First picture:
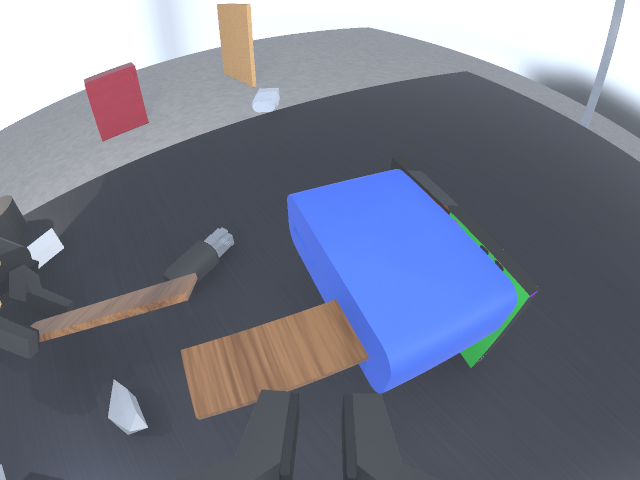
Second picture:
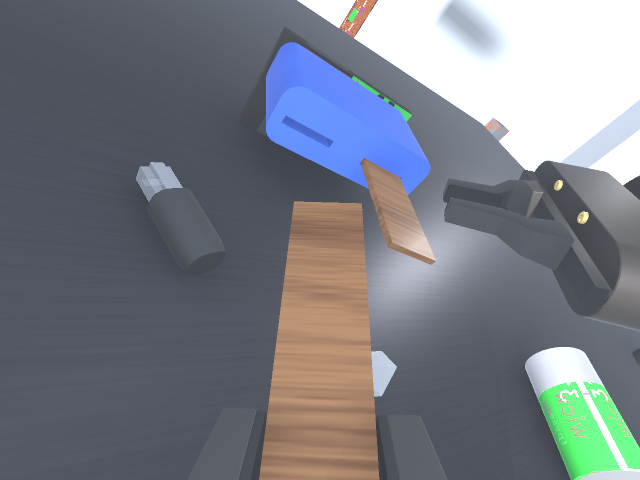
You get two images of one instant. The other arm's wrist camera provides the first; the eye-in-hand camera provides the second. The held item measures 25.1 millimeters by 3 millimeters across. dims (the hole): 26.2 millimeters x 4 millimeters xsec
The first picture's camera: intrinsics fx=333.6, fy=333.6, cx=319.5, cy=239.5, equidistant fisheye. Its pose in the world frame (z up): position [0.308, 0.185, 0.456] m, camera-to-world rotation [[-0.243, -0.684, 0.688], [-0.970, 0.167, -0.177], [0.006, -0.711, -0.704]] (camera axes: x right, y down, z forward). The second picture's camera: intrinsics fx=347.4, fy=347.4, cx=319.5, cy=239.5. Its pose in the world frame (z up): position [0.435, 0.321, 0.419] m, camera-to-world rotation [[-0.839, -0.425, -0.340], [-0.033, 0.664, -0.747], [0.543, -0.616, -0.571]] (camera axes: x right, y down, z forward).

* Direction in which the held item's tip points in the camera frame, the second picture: [0.04, -0.75, 0.66]
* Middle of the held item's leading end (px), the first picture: (192, 285)
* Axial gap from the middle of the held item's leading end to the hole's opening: 49.2 mm
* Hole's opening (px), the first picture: (303, 243)
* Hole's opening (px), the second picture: (308, 132)
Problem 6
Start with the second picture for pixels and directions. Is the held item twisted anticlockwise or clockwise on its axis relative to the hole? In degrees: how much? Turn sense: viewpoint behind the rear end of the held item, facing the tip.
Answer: 32.9 degrees anticlockwise
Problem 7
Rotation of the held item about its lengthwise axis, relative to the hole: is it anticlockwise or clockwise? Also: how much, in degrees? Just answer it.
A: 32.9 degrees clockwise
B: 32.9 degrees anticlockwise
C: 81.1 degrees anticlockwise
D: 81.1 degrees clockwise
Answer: B
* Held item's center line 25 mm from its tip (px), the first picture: (138, 301)
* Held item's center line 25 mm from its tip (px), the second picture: (326, 257)
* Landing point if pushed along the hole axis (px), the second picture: (315, 136)
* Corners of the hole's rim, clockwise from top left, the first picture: (292, 221), (314, 262), (315, 268), (292, 228)
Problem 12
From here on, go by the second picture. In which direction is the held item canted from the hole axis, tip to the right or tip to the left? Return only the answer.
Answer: Right
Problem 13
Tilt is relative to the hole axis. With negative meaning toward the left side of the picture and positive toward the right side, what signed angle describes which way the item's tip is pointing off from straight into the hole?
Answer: +8.2°
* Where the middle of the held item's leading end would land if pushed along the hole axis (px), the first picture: (306, 250)
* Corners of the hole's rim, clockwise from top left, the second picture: (285, 115), (333, 141), (329, 147), (281, 122)
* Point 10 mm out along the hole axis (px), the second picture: (310, 143)
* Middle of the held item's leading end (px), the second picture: (327, 205)
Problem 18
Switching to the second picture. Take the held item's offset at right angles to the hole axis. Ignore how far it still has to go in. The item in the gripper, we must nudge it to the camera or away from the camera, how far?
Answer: To the camera, 2.7 mm.
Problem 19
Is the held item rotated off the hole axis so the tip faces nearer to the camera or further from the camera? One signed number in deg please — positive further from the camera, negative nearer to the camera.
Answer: -1.1
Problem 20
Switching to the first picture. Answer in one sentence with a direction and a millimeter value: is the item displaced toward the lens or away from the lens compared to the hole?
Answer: It is displaced 2.5 mm toward the lens.
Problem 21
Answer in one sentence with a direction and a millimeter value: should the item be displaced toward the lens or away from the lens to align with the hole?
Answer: It should be displaced 2.5 mm away from the lens.
